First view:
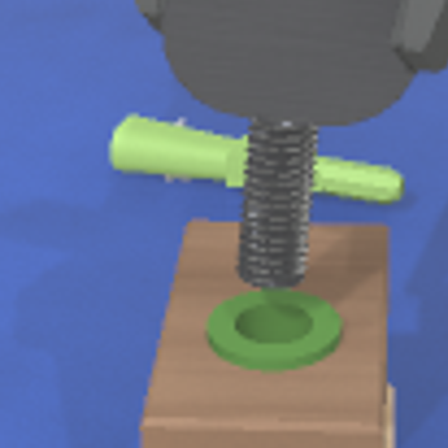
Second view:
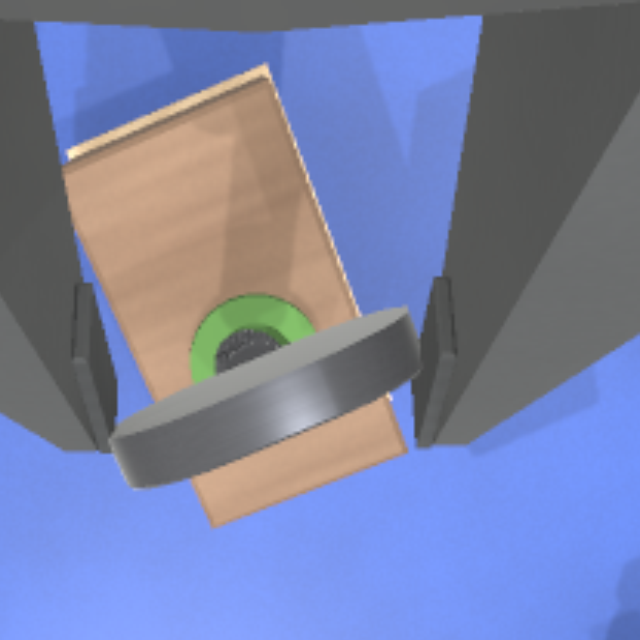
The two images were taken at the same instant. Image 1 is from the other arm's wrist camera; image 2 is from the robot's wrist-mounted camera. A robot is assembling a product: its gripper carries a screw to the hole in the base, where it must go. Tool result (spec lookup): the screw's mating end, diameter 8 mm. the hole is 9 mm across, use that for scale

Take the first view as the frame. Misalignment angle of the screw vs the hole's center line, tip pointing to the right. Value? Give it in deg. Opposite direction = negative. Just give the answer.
-5
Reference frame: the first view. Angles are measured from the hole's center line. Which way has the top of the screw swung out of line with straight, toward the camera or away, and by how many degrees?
Away from the camera, 7°
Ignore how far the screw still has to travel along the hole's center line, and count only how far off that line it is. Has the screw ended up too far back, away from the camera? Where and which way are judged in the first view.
Yes
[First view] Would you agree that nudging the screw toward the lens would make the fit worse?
No
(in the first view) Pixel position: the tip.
(270, 276)
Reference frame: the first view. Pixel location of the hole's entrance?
(274, 323)
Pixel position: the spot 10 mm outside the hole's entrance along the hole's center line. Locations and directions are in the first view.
(272, 246)
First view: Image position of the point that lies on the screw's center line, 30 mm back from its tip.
(294, 18)
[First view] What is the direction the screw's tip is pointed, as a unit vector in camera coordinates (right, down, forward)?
[-0.11, 0.90, 0.42]
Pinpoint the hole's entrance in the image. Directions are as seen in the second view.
(256, 362)
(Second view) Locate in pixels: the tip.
(249, 365)
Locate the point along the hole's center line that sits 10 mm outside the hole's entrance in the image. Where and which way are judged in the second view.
(259, 386)
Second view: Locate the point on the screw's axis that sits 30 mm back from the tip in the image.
(267, 398)
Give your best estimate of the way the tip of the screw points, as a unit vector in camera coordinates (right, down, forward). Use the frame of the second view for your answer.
[-0.07, -0.23, 0.97]
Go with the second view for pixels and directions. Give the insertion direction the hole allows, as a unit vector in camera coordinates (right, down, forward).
[-0.04, -0.37, 0.93]
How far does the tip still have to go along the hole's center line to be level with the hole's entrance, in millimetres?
5.3 mm
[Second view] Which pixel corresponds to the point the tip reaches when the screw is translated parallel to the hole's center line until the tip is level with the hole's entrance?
(248, 353)
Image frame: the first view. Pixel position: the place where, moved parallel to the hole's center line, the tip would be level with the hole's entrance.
(271, 317)
